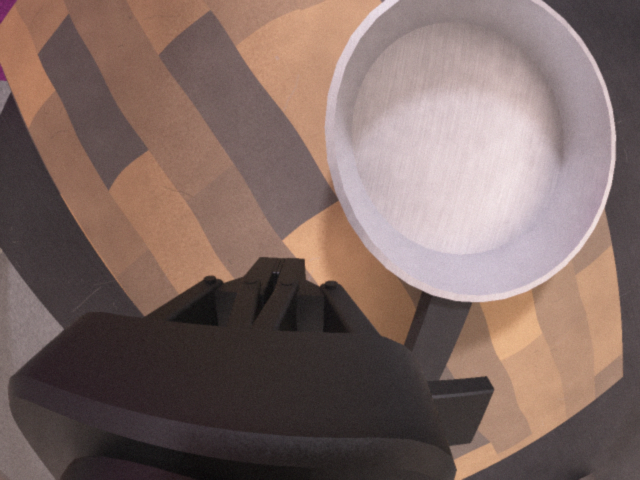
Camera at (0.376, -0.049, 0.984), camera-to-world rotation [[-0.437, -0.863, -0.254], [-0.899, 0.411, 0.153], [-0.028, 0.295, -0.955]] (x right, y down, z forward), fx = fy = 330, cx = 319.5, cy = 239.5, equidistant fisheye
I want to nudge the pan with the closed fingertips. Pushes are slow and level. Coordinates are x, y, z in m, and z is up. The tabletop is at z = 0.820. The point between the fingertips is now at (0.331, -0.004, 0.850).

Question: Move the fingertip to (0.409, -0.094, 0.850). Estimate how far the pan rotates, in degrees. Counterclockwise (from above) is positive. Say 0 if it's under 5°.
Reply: -40

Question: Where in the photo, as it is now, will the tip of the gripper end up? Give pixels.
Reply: (392, 29)

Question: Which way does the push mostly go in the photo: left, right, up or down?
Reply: up

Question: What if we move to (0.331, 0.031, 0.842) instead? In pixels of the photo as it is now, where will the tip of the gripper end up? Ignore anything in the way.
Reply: (223, 299)

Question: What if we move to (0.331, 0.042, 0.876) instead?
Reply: (181, 342)

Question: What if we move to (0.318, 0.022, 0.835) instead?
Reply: (253, 308)
